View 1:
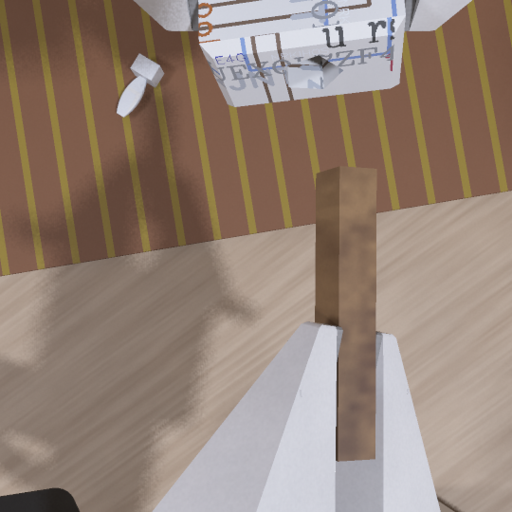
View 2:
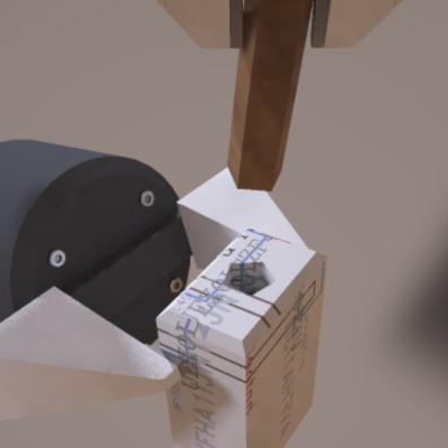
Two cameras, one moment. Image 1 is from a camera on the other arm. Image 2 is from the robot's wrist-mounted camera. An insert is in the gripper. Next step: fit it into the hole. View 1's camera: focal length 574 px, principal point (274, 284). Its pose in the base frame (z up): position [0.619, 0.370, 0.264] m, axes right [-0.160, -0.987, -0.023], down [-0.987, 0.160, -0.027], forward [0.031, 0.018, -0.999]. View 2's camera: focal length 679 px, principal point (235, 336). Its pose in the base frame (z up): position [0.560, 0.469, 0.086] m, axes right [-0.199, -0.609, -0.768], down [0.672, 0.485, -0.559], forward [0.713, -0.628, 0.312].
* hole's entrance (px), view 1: (311, 74)
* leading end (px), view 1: (348, 173)
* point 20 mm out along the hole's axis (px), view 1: (316, 161)
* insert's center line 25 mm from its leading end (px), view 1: (347, 298)
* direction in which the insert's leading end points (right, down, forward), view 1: [0.01, -1.00, 0.03]
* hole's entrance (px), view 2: (248, 277)
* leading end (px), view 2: (254, 174)
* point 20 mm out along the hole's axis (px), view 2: (248, 207)
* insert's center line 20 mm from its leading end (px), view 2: (265, 95)
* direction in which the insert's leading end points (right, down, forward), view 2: [-0.09, 0.58, 0.81]
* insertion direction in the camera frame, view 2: [0.02, 0.70, 0.71]
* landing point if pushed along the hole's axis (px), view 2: (253, 259)
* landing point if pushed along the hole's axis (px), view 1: (340, 64)
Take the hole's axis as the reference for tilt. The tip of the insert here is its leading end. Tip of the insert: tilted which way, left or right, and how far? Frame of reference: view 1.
4° to the right
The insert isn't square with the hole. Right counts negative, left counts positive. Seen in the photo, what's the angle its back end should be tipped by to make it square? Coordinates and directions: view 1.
-4°
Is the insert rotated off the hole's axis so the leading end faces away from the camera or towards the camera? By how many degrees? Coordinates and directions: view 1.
10° towards
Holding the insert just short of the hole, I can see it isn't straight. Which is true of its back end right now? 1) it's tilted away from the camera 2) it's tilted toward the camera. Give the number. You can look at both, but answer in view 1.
1
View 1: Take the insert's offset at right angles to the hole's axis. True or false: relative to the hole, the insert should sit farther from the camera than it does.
True
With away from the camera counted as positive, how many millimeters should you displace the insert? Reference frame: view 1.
2.5 mm
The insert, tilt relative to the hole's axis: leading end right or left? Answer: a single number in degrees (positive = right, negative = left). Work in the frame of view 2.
-6
